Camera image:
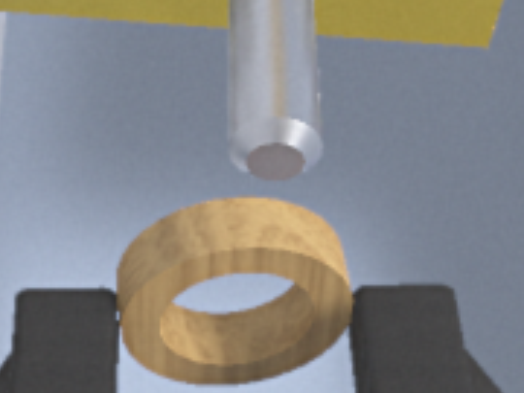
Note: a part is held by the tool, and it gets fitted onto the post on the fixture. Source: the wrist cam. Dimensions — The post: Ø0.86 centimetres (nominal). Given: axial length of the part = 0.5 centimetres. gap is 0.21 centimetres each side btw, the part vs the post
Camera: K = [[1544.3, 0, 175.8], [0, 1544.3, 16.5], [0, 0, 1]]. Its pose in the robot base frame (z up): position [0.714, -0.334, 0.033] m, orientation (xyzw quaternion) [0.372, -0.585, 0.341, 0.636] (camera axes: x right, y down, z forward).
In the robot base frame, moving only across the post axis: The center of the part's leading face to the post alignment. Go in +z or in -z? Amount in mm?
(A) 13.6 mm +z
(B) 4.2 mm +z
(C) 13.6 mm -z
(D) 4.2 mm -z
B

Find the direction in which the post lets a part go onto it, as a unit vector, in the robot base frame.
[0.26, -0.97, 0.00]

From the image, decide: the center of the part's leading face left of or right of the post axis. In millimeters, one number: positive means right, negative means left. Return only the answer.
-4.2

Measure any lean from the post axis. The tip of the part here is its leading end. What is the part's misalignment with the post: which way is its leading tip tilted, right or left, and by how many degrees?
Left, 7 degrees

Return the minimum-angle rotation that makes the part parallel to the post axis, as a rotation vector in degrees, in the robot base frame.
[-7, -2, 1]
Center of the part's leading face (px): (229, 267)
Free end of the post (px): (275, 162)
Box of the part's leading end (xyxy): [116, 194, 341, 334]
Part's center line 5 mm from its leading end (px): (236, 316)
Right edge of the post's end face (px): (305, 162)
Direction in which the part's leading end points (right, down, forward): [-0.10, -0.69, 0.71]
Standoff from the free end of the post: 11.6 mm
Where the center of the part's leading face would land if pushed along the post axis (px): (229, 163)
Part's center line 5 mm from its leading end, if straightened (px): (229, 317)
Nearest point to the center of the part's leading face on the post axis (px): (278, 267)
